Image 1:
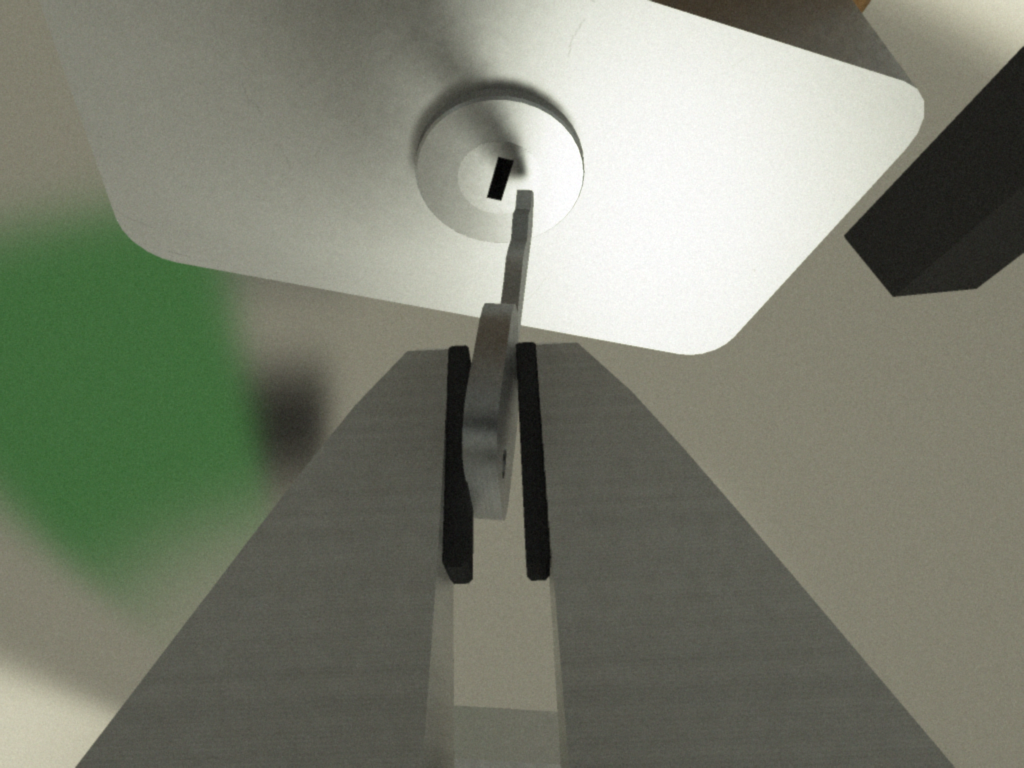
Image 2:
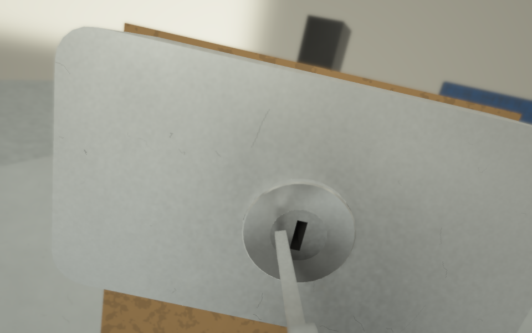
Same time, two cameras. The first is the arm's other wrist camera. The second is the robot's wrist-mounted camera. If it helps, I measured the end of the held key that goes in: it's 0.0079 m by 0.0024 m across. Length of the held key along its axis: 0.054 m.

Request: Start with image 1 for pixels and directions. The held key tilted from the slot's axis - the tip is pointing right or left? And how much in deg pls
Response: 5 degrees right

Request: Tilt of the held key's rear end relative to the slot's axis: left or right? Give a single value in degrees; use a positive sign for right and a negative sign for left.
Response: -5

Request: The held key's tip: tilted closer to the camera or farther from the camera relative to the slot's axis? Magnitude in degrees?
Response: 3 degrees farther

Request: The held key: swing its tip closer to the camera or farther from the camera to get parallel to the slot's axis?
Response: closer

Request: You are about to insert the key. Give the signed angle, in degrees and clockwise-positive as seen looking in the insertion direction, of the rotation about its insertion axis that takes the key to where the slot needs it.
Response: +18°

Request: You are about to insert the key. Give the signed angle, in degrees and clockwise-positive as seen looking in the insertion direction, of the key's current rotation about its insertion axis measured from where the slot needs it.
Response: -18°

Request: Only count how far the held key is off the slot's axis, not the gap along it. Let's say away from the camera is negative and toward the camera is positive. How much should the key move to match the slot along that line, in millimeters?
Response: +1.2 mm

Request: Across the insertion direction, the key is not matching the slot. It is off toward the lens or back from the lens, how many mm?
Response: Back from the lens, 1.2 mm.
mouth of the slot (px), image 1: (499, 179)
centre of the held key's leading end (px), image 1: (526, 198)
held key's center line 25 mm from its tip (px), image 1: (511, 305)
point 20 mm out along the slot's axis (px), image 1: (497, 264)
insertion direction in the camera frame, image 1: [0.01, -0.82, 0.57]
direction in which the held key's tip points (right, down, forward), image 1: [0.10, -0.79, 0.61]
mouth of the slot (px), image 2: (298, 235)
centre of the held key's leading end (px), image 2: (280, 238)
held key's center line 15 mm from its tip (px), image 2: (287, 281)
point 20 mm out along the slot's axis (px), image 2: (304, 289)
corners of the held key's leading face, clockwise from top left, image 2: (274, 234), (285, 233), (285, 242), (275, 243)
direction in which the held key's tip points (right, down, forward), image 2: [-0.06, -0.35, 0.93]
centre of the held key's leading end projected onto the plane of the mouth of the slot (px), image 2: (280, 231)
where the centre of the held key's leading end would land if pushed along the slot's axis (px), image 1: (526, 185)

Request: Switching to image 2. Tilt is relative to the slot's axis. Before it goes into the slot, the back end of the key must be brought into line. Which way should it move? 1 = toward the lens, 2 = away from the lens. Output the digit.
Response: 1

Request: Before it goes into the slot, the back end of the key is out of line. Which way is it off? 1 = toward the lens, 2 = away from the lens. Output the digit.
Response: 2

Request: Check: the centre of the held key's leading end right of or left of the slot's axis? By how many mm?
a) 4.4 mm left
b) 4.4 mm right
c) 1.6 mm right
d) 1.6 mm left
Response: a

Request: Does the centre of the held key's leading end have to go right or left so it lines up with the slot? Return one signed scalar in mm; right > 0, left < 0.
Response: 4.4
